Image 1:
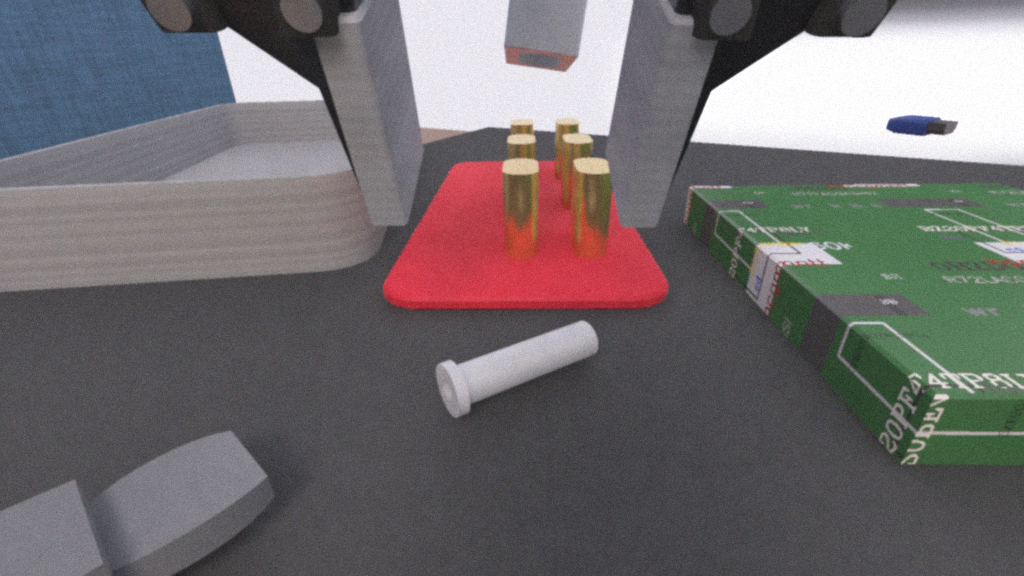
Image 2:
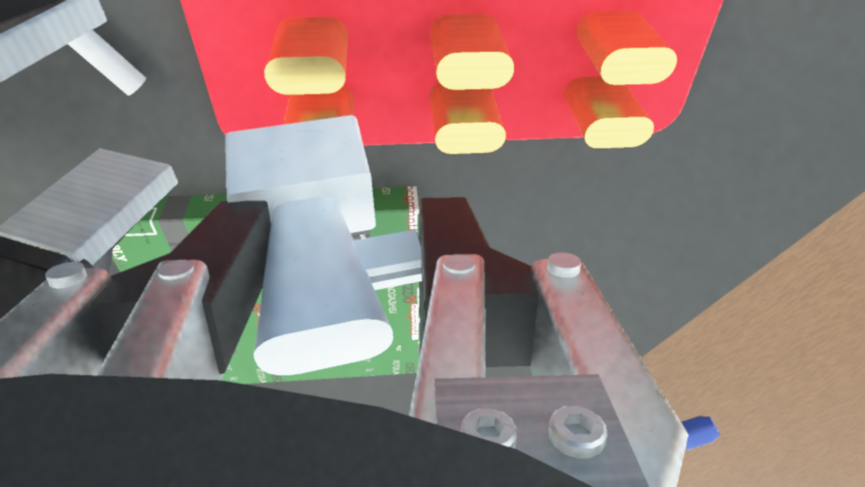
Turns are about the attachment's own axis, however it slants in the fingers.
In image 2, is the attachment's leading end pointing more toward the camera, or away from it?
away
